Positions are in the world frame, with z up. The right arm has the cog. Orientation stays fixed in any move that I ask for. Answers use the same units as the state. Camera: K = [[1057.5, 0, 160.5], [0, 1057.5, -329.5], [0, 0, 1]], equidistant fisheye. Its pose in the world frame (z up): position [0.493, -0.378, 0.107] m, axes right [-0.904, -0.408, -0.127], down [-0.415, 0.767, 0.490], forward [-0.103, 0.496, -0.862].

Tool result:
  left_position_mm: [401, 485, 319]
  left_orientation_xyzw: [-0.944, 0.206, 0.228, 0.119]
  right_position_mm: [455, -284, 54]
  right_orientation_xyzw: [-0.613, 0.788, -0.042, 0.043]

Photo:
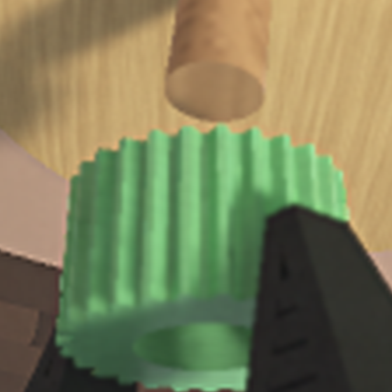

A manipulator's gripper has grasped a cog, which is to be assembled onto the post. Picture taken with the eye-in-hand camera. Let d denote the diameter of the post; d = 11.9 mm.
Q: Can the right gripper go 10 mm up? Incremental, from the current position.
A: [0, 0, 10]
